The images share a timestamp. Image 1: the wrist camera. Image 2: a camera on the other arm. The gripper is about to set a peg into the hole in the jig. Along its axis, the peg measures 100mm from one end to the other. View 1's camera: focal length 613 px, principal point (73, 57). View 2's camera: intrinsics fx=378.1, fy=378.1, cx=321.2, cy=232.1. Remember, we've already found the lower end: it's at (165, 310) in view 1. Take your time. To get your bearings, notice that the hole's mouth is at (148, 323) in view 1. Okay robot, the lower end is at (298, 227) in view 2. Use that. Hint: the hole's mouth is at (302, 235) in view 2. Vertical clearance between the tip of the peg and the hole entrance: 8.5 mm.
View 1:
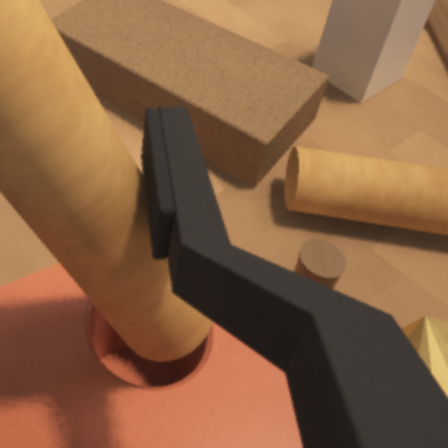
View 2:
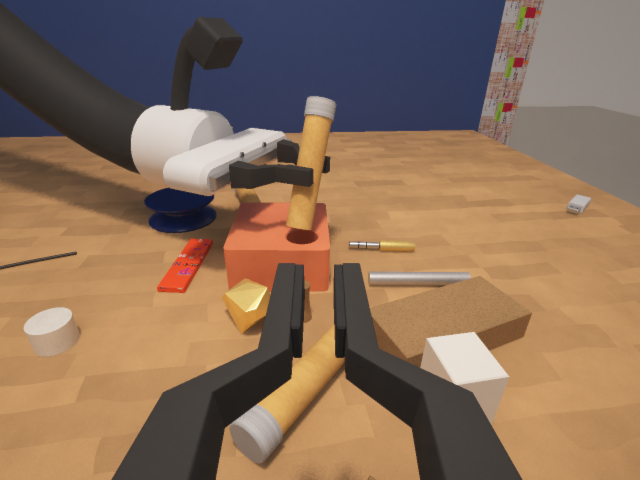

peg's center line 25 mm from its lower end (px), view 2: (304, 196)

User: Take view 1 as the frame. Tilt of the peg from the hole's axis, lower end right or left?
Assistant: right

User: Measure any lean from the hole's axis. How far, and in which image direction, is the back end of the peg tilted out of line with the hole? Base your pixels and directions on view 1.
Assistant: 24° to the left
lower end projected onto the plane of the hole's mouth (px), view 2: (298, 236)
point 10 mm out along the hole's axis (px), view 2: (302, 224)
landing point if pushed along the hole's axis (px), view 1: (161, 331)
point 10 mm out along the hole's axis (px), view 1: (151, 298)
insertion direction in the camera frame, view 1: [0.00, 0.79, 0.62]

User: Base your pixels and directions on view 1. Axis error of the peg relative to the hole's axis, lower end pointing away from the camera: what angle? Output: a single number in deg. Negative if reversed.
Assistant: +7

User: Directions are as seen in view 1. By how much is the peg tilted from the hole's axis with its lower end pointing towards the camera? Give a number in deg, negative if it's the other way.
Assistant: -7
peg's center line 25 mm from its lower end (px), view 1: (119, 245)
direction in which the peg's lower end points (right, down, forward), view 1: [0.42, 0.71, 0.56]
